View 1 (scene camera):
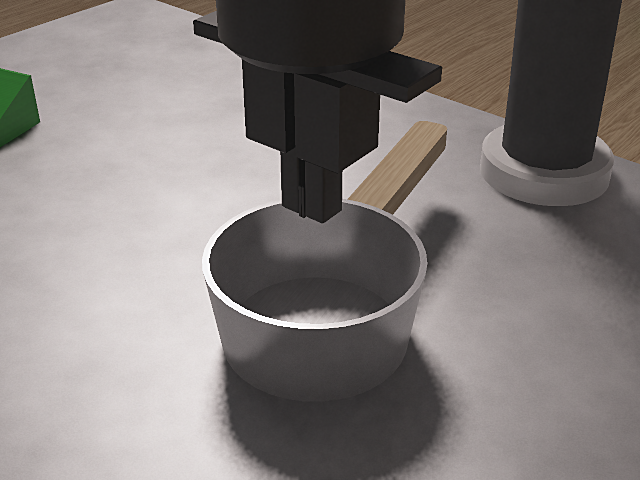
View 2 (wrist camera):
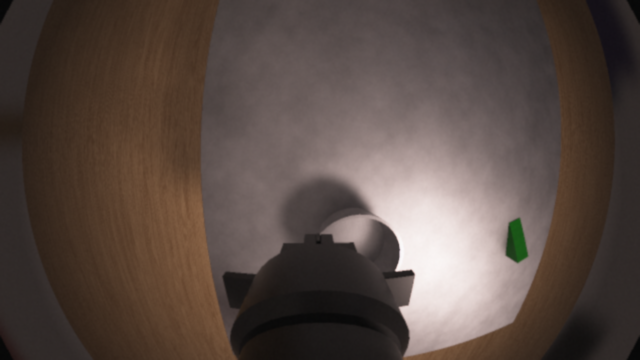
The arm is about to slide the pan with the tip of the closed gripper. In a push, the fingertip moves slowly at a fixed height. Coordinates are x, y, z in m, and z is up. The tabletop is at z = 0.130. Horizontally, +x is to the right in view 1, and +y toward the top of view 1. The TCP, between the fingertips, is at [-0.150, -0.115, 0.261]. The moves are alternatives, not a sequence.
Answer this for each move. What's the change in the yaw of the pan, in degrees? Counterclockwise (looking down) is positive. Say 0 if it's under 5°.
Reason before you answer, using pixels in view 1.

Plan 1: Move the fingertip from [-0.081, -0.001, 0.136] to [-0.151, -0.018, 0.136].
Center of mass: [322, 295]
Path: [434, 285] to [312, 303]
Looking along the push, its line passes 0.013 m right of the center of mass.
Pushing on the right turns it counterclockwise.
Answer: 34

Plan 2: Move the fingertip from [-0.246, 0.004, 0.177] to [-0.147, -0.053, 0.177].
Center of mass: [322, 295]
Path: [140, 221] to [320, 284]
Looking along the push, its line passes 0.021 m right of the center of mass.
Pushing on the right turns it counterclockwise.
Answer: 33
